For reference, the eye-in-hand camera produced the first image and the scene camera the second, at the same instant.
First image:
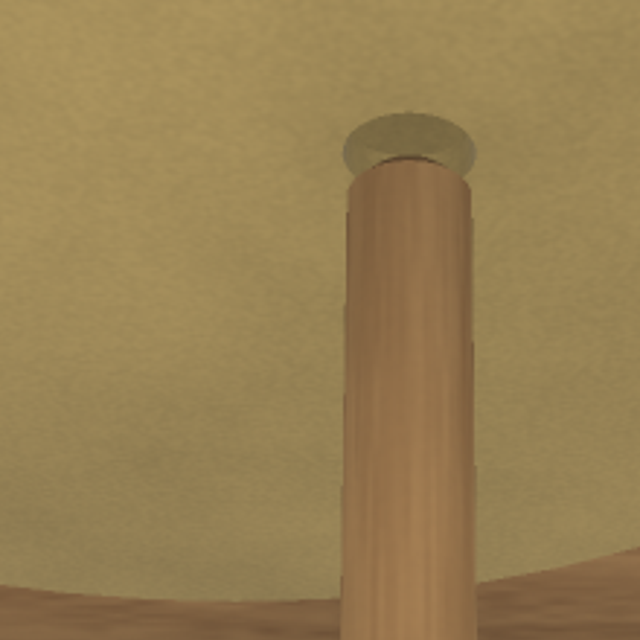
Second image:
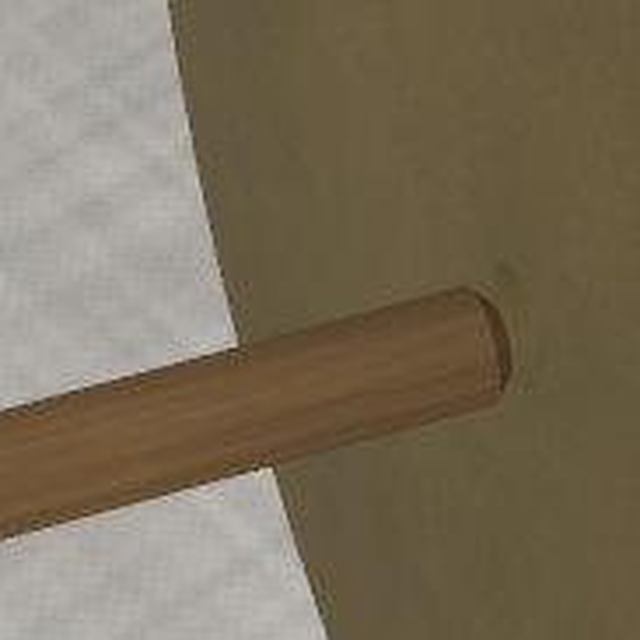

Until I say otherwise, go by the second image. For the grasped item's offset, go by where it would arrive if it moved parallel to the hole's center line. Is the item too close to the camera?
No.
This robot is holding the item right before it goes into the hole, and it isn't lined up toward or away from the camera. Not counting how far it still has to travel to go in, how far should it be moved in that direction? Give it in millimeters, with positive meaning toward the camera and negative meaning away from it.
+0.7 mm
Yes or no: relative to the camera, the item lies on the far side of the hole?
Yes
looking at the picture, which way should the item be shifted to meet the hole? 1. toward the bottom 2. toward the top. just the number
2
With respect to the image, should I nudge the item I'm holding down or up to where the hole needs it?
up
